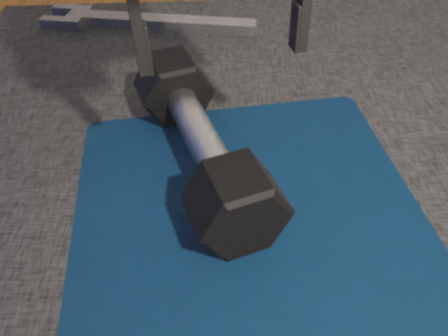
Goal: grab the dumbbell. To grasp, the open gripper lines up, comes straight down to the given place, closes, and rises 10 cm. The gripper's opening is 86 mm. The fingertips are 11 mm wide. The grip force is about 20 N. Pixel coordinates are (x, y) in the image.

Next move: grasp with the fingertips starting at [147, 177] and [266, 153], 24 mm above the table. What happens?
It swings in the fingers, since they grip too far from its center of mass.
